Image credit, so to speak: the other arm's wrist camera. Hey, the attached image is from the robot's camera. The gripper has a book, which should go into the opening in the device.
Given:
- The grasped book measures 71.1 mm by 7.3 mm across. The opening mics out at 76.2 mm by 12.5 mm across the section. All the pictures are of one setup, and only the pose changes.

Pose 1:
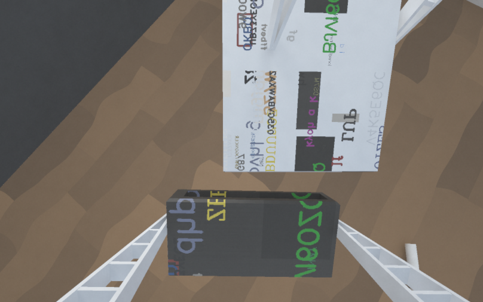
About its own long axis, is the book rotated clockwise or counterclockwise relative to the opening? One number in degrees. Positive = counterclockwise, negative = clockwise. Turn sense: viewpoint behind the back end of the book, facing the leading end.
0.7

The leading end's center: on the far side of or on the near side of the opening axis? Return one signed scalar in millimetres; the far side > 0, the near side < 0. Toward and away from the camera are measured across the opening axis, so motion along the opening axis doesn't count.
-12

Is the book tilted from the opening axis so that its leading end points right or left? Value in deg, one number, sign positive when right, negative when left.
1.0

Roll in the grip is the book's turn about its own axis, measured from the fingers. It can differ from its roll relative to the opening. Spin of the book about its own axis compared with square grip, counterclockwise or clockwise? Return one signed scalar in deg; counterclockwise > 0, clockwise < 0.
-16.6

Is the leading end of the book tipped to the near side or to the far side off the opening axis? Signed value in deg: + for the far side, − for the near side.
1.6
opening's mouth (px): (255, 194)
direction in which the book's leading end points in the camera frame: [-0.01, 0.98, 0.22]

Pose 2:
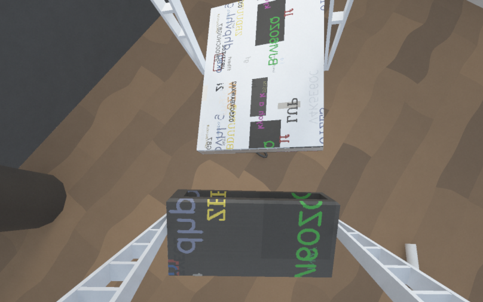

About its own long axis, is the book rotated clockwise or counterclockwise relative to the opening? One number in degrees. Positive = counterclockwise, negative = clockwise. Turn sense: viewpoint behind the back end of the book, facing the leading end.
-21.0

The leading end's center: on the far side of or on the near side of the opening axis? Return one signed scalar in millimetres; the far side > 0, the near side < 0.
7

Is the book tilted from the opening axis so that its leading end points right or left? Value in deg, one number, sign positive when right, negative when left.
-0.6

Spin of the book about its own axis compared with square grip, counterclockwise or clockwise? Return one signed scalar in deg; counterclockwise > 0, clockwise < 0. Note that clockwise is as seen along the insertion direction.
-1.4

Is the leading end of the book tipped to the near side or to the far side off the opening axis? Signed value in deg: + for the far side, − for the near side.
-21.0
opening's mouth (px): (255, 194)
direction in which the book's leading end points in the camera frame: [-0.07, 0.98, -0.17]

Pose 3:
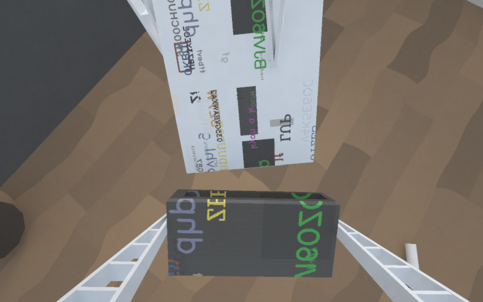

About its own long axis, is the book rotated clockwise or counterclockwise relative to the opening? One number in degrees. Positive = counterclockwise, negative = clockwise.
-0.8

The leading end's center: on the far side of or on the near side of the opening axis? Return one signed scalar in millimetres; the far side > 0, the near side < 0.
8

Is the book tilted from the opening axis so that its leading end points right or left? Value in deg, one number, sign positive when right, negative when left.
5.5

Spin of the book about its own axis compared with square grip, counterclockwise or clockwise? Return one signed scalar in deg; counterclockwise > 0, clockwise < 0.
19.6

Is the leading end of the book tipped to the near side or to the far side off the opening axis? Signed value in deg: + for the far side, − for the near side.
15.4
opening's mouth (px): (255, 194)
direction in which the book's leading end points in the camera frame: [0.09, 0.90, 0.44]

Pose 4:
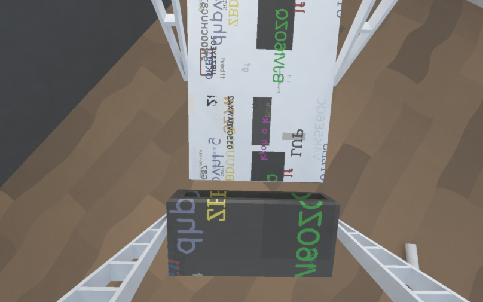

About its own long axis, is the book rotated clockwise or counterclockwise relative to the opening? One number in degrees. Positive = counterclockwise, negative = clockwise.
0.0

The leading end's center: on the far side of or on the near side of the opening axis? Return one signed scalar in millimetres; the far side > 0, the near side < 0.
0

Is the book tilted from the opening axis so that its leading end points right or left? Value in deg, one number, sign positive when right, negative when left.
0.0

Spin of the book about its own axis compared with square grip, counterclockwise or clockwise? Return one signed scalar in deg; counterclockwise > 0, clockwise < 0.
0.0

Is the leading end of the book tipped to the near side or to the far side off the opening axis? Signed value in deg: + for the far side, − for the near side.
0.0
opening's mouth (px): (255, 194)
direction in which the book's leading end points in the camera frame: [-0.03, 0.98, 0.19]

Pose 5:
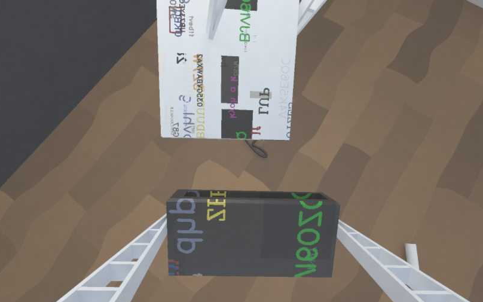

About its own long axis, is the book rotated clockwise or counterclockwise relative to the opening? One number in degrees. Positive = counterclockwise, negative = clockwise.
3.6

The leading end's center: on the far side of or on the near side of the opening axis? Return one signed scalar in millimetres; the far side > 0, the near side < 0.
10

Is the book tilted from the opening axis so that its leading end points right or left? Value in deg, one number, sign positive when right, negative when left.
0.0

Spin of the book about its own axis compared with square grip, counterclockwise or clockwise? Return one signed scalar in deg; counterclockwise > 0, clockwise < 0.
-25.9

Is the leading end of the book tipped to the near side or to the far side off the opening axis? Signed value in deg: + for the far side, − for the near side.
0.0
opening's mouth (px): (255, 194)
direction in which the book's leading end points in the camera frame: [-0.03, 0.98, 0.19]

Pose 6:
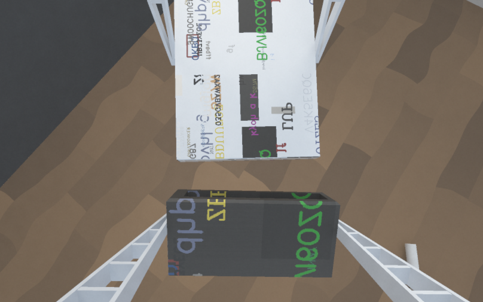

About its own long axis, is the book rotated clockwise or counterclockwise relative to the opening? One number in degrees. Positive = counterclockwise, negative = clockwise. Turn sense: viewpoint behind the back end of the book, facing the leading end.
0.6

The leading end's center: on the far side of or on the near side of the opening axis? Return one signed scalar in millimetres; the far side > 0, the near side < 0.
-6

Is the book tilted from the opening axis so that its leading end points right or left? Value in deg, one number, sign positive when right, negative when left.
4.2

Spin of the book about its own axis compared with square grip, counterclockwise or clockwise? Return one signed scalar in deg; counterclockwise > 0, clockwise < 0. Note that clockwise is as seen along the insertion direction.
0.6

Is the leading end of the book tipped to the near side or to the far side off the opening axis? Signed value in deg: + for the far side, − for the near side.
-13.7
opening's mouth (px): (255, 194)
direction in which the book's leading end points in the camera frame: [0.03, 1.00, -0.05]

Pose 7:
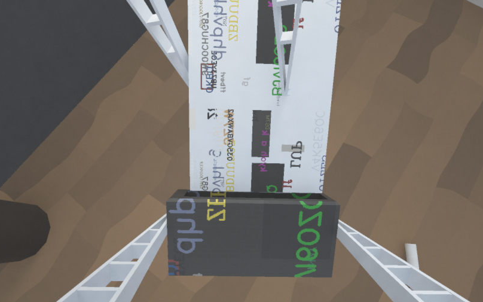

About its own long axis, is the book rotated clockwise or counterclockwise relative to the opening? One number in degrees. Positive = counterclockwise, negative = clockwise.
0.0

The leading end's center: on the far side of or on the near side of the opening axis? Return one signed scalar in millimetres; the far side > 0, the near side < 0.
1

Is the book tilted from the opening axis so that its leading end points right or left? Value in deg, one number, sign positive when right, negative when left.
0.1

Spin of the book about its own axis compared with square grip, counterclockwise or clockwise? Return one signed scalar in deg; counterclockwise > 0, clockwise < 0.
21.2

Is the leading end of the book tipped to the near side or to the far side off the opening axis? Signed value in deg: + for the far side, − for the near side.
-0.1
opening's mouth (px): (255, 194)
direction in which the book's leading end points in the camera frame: [-0.03, 0.98, 0.19]

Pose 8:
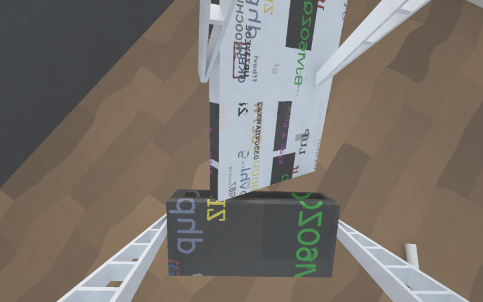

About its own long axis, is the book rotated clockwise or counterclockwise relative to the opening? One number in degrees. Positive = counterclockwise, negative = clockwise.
35.9

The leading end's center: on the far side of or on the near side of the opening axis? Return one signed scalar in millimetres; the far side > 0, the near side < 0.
2

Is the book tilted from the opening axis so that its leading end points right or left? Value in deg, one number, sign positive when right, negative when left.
-2.3

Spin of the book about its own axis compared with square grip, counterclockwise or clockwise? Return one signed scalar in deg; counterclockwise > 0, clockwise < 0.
12.2

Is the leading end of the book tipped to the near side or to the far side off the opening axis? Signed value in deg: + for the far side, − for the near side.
12.7
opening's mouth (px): (255, 194)
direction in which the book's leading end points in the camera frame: [-0.04, 0.91, 0.41]
